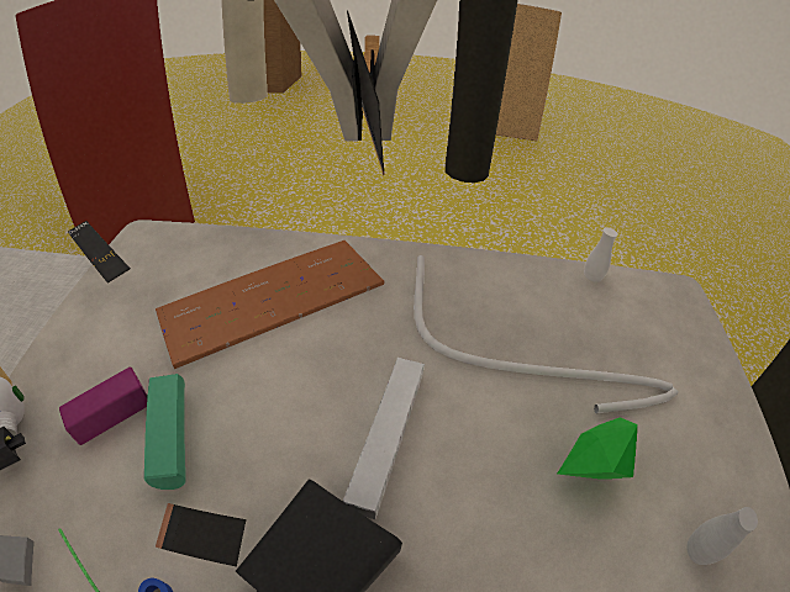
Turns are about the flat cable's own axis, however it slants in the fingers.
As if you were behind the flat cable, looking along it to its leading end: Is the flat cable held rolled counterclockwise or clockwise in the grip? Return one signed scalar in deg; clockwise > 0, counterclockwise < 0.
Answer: -16
